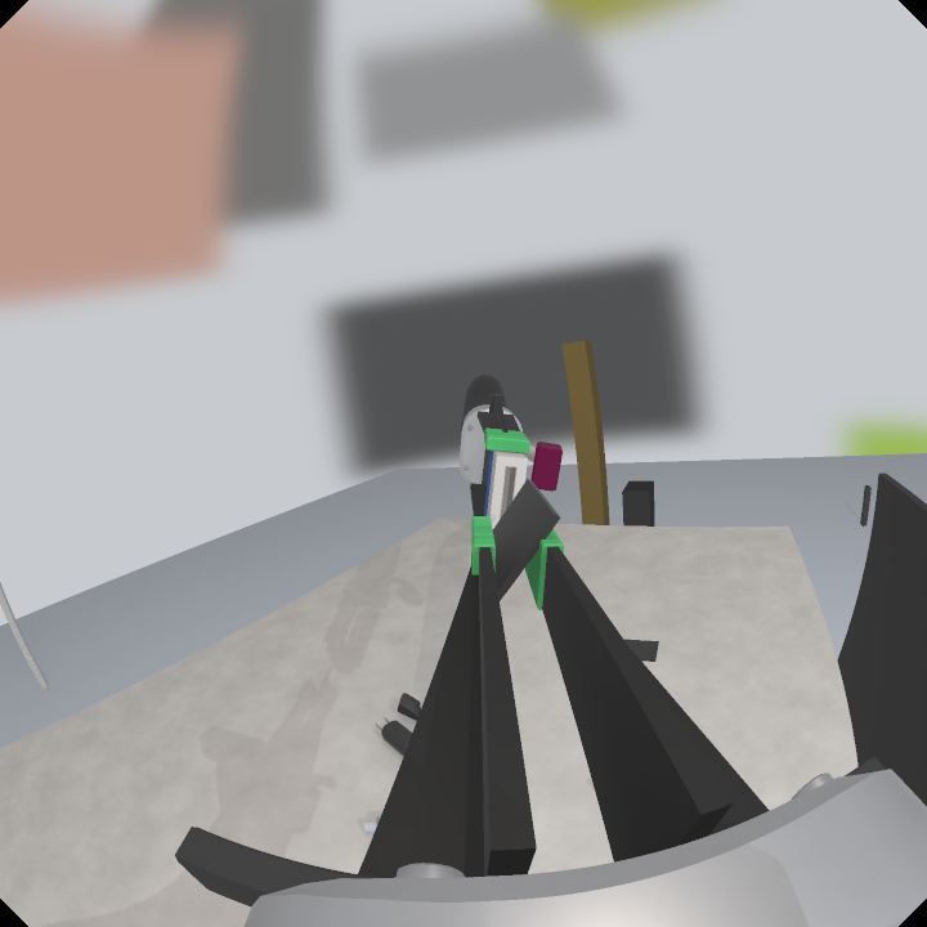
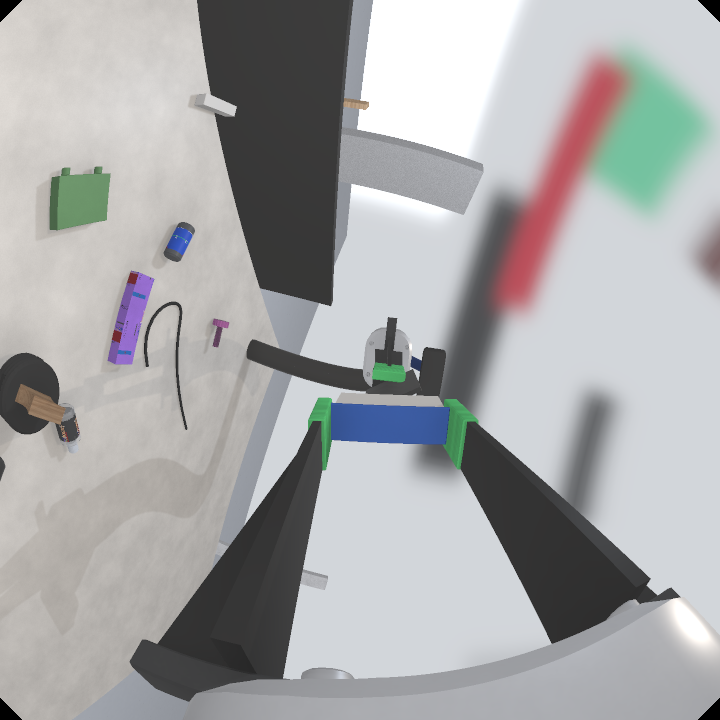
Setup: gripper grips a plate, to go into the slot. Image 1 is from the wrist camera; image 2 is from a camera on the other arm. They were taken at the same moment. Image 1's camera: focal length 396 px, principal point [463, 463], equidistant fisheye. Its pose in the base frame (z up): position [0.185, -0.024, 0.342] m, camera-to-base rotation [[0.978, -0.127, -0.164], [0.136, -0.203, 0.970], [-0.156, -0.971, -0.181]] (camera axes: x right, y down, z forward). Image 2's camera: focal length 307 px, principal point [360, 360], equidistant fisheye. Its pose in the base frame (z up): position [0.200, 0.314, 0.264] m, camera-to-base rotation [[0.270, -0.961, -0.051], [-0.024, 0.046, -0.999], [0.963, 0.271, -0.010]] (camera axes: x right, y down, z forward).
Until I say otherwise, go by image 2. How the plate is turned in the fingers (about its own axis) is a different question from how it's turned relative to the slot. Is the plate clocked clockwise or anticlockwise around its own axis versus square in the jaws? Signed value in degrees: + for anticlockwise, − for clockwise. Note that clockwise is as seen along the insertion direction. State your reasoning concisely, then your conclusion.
Across its leading end, its midline runs from [361, 415] to [421, 388]
Square in the fingers, that would run from [358, 398] to [423, 405]
So it's rolled about 32° clockwise
So: -32
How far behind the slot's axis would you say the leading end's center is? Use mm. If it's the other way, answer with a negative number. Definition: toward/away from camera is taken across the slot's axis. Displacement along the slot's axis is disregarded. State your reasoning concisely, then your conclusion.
Image 2: leading end at [390, 402], slot at [389, 408]
Image 1: leading end at [505, 516], slot at [506, 508]
Let g be the gap along the axis, d the offset away from image 2's camera, and s the offset to the right in image 2
s ≈ 1.1 mm
In image 2 it looks 3.5 mm out along the axis: 0.31 g - 0.95 d + 0.01 s = 3.5
In image 1 it looks -1.4 mm across the axis (right is positive): -0.88 d + 0.47 s = -1.4
Solving: g = 17.9 mm, d = 2.2 mm
So: 2.2
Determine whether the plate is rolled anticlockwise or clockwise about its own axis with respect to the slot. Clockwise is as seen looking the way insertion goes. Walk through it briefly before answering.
Across its leading end, its midline runs from [361, 415] to [421, 388]
Matched to the slot, that would run from [357, 400] to [423, 403]
So it's rolled about 27° clockwise
So: clockwise
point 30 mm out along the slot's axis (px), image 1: [513, 528]
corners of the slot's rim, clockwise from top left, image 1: [506, 467], [516, 468], [506, 548], [496, 547]
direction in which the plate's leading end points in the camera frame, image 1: [0.02, -0.15, 0.99]
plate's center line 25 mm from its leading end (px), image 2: [390, 391]
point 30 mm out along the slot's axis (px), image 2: [389, 393]
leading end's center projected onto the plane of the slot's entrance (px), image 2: [391, 412]
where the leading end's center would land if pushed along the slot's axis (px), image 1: [502, 506]
